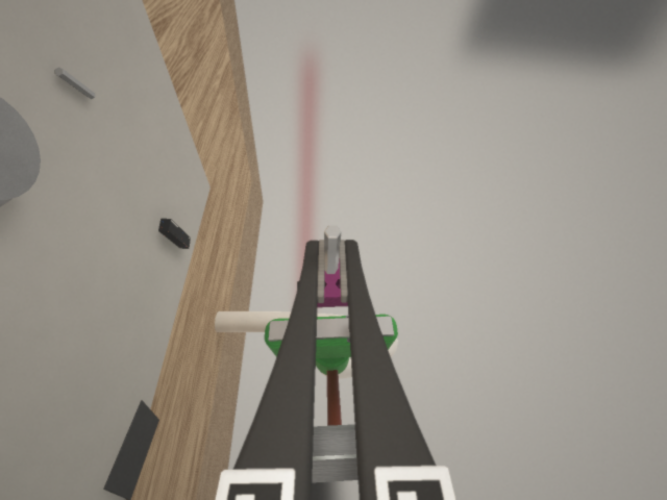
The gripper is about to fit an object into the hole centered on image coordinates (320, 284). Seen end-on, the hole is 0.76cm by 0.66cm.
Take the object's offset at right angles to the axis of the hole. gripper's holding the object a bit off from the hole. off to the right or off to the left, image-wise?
to the right
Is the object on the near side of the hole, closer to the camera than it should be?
Yes
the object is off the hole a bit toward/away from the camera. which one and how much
toward, 7 mm
